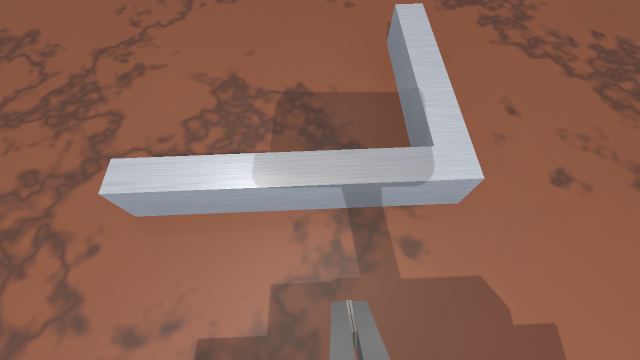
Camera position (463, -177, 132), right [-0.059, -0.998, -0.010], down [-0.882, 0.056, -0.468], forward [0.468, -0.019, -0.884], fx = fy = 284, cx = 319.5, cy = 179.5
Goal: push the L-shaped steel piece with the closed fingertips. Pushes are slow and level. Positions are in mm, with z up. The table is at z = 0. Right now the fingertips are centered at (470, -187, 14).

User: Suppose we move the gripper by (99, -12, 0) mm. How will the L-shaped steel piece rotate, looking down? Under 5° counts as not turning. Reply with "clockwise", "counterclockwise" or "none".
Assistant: none
